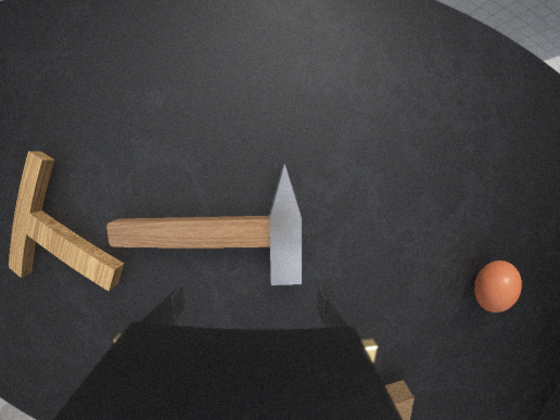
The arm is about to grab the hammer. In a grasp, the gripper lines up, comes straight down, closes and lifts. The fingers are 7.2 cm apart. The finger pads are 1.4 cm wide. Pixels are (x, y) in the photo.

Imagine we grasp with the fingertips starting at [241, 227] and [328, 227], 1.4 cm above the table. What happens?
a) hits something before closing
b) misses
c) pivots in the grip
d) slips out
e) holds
a
